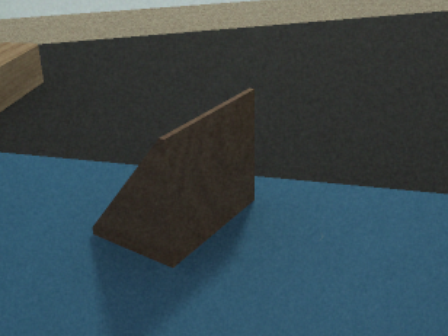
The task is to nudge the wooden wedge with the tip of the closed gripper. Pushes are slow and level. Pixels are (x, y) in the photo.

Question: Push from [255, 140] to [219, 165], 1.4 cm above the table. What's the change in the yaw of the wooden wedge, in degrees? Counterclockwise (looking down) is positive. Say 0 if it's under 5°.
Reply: 0
